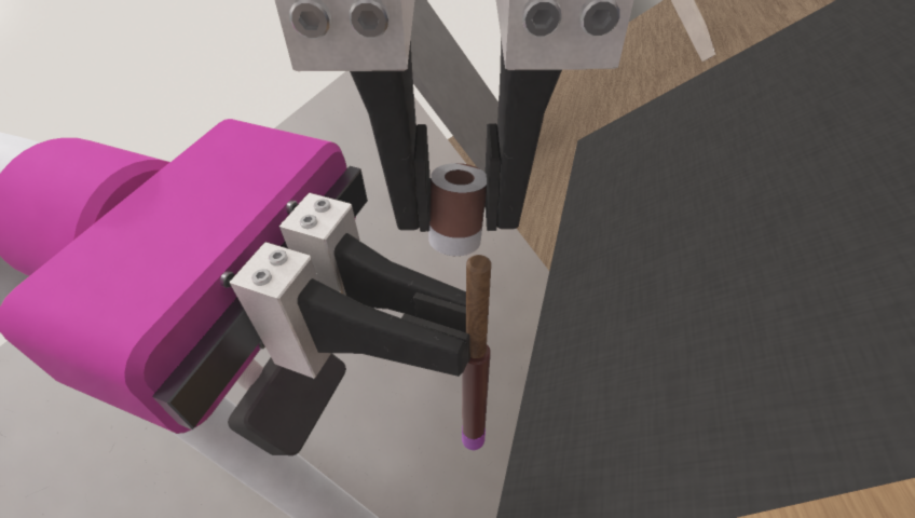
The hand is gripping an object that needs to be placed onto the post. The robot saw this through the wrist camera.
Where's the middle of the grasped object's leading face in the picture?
[454, 240]

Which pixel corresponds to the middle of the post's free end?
[478, 261]

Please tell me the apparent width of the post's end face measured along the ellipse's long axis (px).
18 px

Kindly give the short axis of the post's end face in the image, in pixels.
14 px

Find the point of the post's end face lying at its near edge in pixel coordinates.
[479, 268]

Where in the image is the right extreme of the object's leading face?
[480, 242]

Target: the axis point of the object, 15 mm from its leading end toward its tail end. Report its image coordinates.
[458, 191]

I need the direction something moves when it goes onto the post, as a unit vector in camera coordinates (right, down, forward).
[0.00, 0.67, 0.74]

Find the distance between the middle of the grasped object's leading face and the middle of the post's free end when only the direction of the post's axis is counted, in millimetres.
2.7 mm

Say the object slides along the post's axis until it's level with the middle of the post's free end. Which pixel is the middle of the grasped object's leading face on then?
[454, 247]

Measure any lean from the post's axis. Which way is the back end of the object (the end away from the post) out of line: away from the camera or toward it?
Away from the camera

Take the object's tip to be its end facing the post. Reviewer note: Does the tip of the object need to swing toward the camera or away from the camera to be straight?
The tip needs to swing 9.3° away from the camera.

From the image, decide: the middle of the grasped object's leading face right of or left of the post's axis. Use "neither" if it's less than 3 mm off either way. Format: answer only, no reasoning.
left

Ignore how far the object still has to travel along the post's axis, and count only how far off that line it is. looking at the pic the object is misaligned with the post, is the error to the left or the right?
to the left

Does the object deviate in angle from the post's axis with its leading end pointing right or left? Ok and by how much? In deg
left, 4.0°

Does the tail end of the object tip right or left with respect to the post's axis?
right

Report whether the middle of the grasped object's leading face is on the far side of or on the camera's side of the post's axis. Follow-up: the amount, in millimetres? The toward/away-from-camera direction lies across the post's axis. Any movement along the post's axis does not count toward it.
far side, 4.9 mm

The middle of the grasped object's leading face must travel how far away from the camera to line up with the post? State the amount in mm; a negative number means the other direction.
-4.9

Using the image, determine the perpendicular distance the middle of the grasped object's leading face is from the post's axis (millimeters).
7.9 mm
